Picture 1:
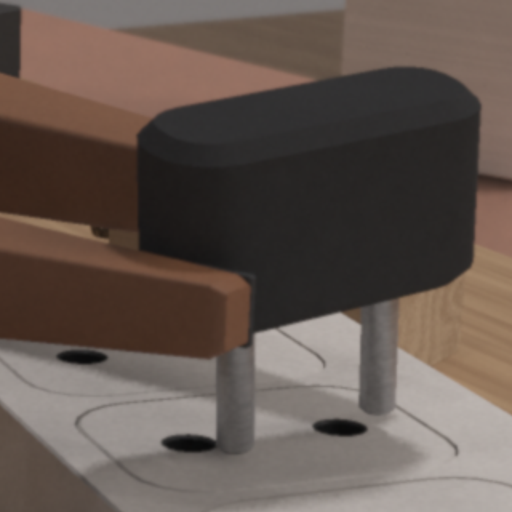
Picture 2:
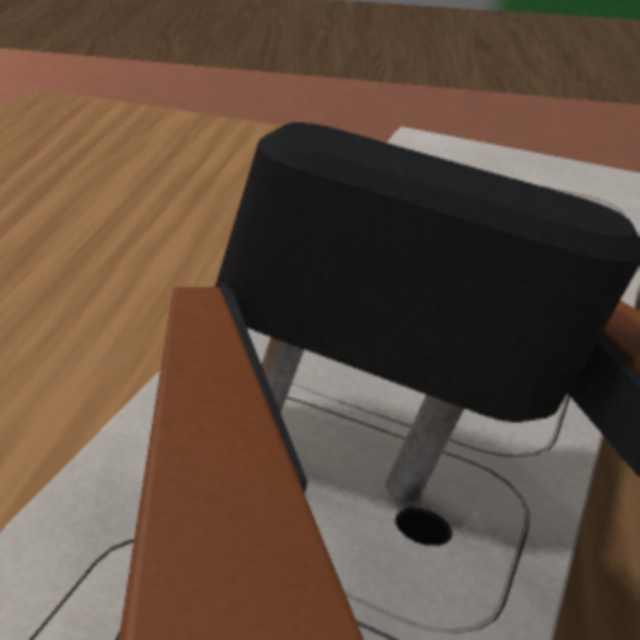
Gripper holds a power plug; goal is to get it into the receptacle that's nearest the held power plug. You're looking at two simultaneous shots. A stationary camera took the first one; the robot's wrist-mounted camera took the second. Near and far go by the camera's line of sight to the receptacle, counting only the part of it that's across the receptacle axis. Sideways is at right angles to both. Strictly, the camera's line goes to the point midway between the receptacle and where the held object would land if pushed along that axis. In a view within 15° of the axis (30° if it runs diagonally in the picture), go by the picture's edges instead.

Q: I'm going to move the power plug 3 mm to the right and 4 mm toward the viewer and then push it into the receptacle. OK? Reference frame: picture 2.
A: No. Tilt the power plug's top 7° to the left and 6° toward the viewer, pivoting on its tip. Twist it 6° clockwise, as seen from its top. Then make that move, and push it straight in.
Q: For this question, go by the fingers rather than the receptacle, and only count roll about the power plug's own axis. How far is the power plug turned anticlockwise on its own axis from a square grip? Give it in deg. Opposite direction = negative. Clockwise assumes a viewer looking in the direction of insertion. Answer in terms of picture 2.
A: -28
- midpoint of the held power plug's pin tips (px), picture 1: (307, 428)
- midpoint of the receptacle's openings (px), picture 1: (265, 435)
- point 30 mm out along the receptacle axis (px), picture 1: (278, 179)
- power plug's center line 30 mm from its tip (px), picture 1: (311, 182)
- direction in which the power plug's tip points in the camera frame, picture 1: [-0.02, 0.90, 0.43]
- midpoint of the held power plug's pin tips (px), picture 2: (326, 461)
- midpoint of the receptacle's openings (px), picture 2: (344, 495)
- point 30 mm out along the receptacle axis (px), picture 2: (401, 286)
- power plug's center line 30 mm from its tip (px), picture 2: (414, 251)
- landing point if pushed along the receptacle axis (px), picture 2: (323, 470)
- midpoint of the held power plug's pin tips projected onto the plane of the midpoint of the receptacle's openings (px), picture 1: (306, 440)
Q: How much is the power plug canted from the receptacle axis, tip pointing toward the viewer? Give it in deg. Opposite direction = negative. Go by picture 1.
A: -9
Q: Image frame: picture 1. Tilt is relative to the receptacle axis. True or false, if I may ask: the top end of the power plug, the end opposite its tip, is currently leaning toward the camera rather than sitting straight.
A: True
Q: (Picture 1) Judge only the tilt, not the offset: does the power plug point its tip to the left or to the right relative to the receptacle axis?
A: right
